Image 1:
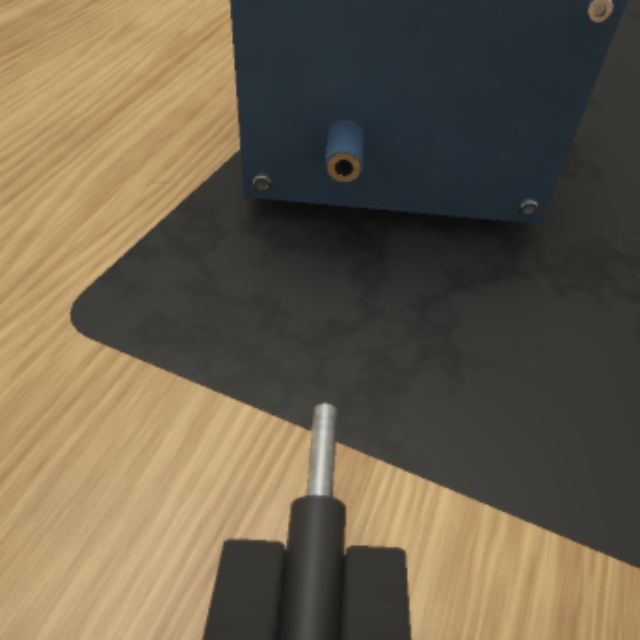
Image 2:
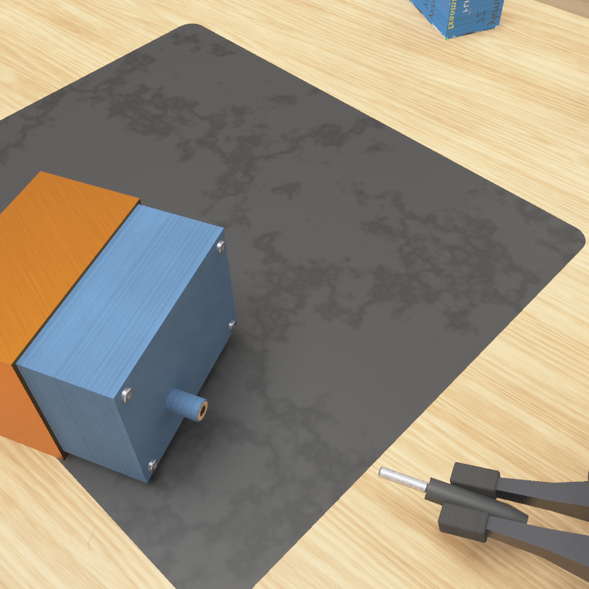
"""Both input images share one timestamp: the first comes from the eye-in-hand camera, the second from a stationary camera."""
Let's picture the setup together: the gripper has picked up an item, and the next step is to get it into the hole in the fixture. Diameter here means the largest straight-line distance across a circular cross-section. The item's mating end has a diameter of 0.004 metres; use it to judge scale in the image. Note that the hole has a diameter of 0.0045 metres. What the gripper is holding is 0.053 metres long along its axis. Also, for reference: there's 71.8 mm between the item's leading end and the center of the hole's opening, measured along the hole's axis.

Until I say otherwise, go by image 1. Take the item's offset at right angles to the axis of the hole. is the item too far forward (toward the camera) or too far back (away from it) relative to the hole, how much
too far forward, 1.1 mm
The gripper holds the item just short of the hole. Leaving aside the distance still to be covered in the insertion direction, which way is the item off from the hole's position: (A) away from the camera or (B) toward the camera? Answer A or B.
B
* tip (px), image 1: [325, 408]
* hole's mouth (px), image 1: [344, 167]
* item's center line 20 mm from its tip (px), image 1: [317, 520]
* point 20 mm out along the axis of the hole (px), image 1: [340, 219]
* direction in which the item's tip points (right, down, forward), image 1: [0.02, -0.77, 0.64]
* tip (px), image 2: [379, 471]
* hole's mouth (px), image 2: [202, 410]
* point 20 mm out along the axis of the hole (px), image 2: [249, 427]
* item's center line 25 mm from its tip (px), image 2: [446, 494]
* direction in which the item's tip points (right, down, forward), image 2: [-0.93, -0.27, 0.26]
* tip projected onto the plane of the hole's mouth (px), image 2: [202, 409]
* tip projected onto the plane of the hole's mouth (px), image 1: [344, 163]
